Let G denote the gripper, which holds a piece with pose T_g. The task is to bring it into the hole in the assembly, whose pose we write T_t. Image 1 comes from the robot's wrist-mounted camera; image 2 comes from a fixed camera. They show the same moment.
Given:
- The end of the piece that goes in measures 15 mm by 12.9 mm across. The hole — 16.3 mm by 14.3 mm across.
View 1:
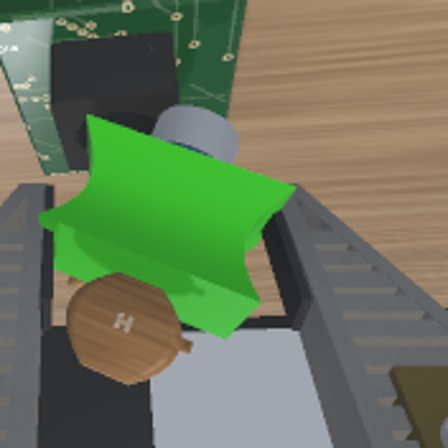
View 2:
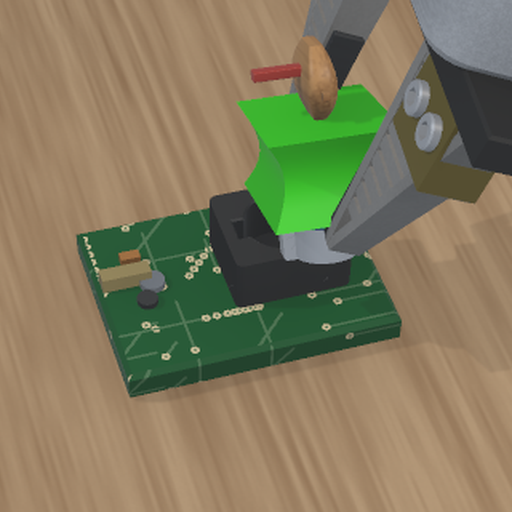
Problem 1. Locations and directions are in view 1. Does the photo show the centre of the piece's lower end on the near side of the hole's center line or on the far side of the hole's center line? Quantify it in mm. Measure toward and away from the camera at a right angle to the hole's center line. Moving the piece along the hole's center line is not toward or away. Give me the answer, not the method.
Near side, 4.3 mm
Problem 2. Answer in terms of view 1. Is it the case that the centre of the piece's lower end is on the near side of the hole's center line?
Yes
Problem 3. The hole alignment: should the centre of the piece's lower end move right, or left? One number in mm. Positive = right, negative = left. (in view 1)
-12.9
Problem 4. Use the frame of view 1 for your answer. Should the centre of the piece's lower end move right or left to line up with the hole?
Left
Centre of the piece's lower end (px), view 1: (199, 129)
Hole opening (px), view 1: (118, 135)
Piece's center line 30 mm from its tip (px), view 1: (129, 309)
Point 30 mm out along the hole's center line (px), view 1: (129, 318)
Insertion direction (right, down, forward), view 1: [-0.02, -0.89, 0.46]
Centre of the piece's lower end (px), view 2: (326, 251)
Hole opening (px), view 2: (281, 219)
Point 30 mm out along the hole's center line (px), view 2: (287, 96)
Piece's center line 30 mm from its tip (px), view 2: (315, 92)
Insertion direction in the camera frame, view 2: [-0.06, 0.55, 0.84]
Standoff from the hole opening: 2.7 mm
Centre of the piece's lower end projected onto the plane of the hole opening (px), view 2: (325, 261)
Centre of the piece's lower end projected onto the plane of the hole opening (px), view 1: (197, 114)
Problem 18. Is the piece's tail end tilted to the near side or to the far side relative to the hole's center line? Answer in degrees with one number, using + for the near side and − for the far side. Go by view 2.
-23.3
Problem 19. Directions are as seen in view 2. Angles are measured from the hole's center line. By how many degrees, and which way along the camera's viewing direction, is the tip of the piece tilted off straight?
23.3° toward the camera
